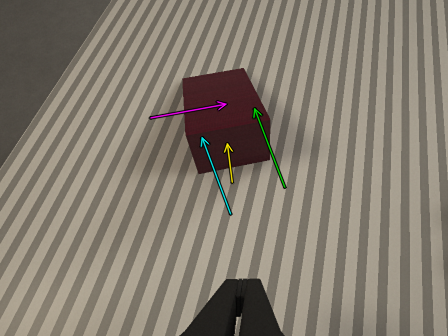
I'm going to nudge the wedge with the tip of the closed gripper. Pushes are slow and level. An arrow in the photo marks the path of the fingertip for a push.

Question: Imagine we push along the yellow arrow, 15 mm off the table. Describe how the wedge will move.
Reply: It slides along with almost no turn.
